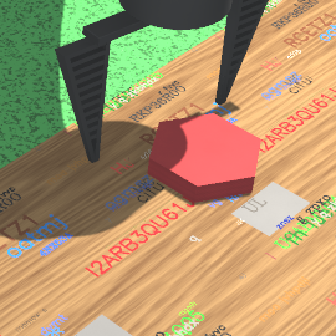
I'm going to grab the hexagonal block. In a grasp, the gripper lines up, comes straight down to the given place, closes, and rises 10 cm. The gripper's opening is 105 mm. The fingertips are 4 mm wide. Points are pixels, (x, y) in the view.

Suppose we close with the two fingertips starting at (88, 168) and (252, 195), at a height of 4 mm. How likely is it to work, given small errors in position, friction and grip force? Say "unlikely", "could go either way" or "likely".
unlikely
